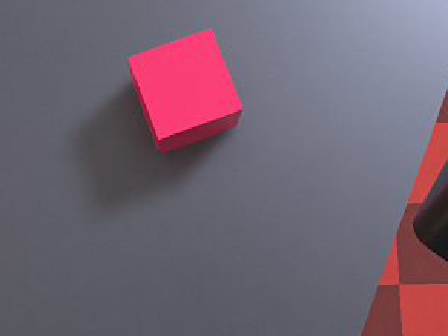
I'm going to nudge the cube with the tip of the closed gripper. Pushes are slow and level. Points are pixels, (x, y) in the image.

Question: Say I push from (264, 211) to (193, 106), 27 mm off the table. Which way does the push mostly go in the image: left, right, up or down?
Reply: up

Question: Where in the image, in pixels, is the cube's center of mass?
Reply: (184, 93)

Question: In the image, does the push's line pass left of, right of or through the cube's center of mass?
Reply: Through it

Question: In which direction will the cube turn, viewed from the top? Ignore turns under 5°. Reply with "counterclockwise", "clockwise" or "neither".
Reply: neither
